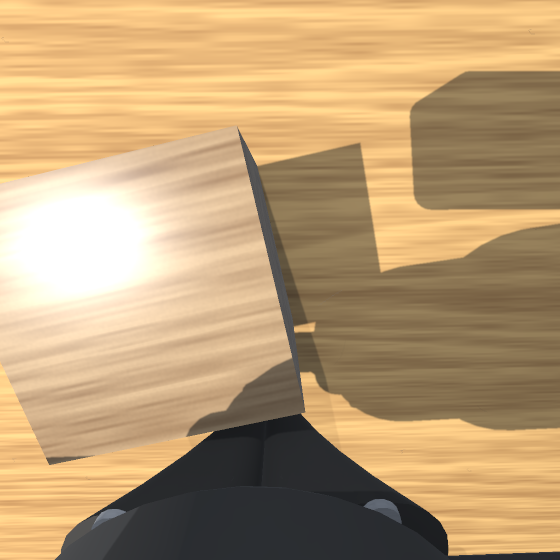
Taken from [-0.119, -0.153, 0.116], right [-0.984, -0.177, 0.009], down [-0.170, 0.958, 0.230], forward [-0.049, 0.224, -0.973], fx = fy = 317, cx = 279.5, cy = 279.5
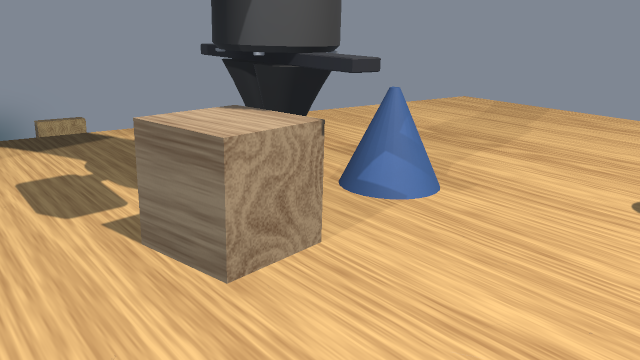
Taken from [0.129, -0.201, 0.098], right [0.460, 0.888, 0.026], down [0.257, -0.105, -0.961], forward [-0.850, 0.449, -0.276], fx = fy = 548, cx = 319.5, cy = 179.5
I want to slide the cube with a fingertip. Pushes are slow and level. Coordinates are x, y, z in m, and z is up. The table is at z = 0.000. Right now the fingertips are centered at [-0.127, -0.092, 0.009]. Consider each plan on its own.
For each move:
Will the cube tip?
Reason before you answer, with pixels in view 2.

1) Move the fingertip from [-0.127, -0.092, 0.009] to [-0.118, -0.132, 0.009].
Center of mass: [231, 182]
Path: [276, 196] to [206, 211]
The push is 0.009 m up, and the edge of the base is 0.031 m past the center of mass.
Tipping takes table friction over about 3.4, and most tables have less.
Answer: No.

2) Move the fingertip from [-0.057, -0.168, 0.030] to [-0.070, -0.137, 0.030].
Center of mass: [231, 182]
Path: [154, 218] to [228, 197]
The push is 0.030 m up, and the edge of the base is 0.032 m past the center of mass.
Tipping takes table friction over about 1.1, and most tables have less.
Answer: No.

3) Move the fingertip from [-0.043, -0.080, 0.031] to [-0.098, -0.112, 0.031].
Center of mass: [231, 182]
Path: [385, 199] to [260, 173]
The push is 0.031 m up, and the edge of the base is 0.033 m past the center of mass.
Tipping takes table friction over about 1.1, and most tables have less.
Answer: No.
